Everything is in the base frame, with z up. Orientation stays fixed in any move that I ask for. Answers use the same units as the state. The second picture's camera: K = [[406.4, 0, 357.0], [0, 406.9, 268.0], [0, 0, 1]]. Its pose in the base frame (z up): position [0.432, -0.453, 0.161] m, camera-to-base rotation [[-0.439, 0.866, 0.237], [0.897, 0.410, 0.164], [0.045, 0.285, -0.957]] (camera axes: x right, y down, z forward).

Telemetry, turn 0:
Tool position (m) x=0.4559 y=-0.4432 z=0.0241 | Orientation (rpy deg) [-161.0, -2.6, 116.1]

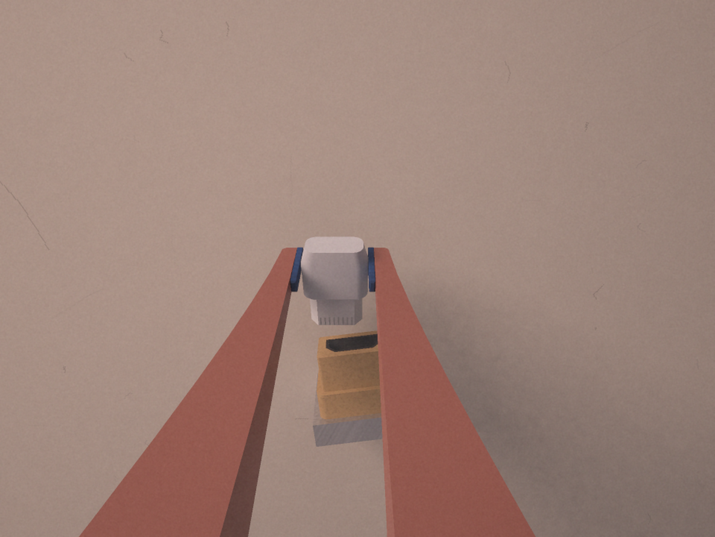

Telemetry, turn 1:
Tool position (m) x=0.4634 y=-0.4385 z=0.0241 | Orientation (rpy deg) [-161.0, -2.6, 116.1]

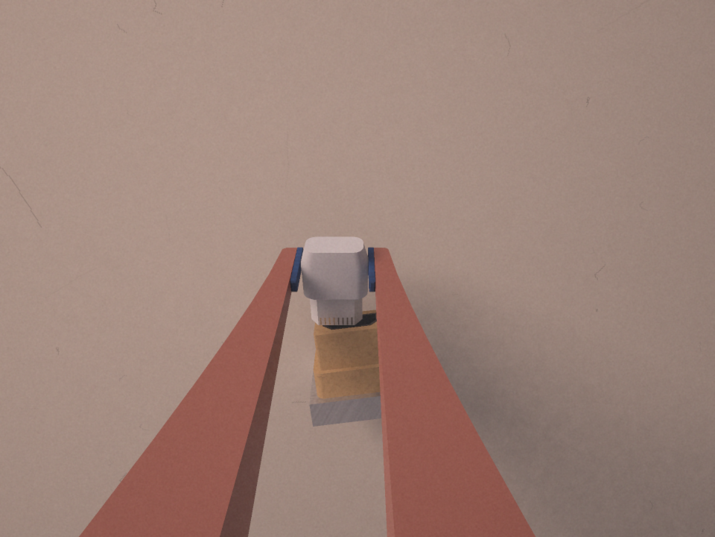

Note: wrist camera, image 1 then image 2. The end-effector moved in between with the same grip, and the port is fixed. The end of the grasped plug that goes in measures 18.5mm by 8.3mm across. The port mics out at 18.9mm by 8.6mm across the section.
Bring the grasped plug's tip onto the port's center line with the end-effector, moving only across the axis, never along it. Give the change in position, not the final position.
x=-0.0026 y=0.0042 z=-0.0001
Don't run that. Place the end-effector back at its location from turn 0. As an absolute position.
x=0.4559 y=-0.4432 z=0.0241
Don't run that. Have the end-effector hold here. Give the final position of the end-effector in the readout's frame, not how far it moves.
x=0.4634 y=-0.4385 z=0.0241
